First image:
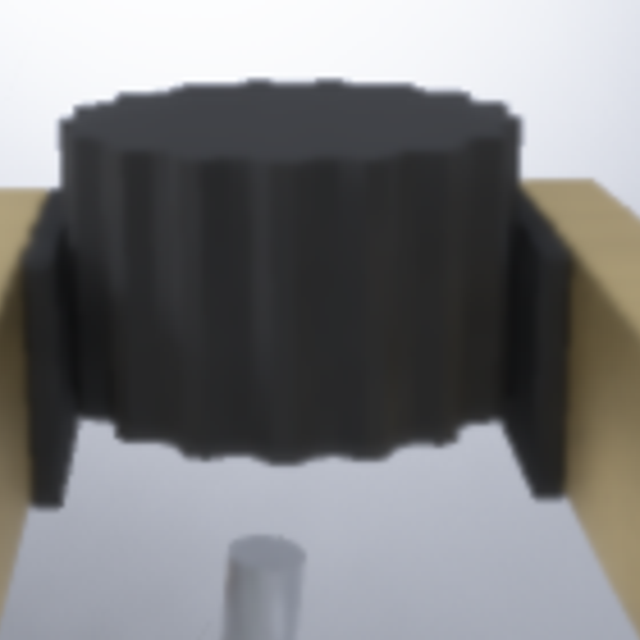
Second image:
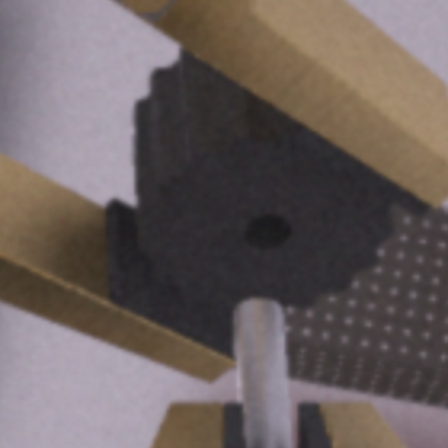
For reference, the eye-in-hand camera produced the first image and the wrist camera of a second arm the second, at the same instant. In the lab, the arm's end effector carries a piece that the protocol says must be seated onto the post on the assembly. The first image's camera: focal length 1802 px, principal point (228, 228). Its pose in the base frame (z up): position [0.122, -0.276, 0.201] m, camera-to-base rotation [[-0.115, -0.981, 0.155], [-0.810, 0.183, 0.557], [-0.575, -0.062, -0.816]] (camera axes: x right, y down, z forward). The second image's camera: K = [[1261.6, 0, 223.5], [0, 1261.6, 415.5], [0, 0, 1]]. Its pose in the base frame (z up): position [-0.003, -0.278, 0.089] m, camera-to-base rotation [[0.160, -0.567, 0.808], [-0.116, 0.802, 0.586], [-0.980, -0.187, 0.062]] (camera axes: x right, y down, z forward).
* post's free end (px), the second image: (258, 312)
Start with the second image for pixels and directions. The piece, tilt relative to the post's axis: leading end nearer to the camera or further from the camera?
nearer
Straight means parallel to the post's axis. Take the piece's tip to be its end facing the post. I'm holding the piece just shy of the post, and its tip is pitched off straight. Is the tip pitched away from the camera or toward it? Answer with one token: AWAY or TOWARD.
TOWARD
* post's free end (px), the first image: (266, 552)
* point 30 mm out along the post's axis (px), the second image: (245, 114)
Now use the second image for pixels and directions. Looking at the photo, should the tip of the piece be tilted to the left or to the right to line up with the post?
To the left.
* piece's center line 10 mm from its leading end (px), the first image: (289, 243)
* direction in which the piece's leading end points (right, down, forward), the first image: [0.01, 0.97, 0.24]
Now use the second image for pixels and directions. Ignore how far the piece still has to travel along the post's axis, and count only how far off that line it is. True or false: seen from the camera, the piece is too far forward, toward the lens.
False
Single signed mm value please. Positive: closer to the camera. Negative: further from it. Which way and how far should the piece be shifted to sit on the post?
1
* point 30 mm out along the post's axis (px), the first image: (307, 131)
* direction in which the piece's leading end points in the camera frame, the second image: [0.08, 0.81, -0.58]
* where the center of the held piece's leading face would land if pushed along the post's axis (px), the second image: (272, 315)
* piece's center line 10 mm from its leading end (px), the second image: (258, 172)
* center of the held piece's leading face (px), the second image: (266, 232)
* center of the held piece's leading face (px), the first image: (290, 384)
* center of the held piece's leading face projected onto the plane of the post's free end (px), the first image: (275, 542)
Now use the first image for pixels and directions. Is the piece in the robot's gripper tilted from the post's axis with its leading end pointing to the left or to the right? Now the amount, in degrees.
6 deg right
